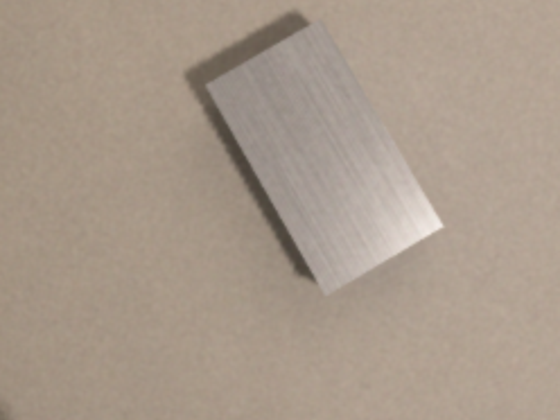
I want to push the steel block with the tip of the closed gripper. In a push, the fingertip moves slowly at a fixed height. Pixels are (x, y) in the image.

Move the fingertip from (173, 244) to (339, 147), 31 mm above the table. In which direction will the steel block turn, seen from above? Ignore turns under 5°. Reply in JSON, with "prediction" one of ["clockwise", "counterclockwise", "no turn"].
{"prediction": "no turn"}
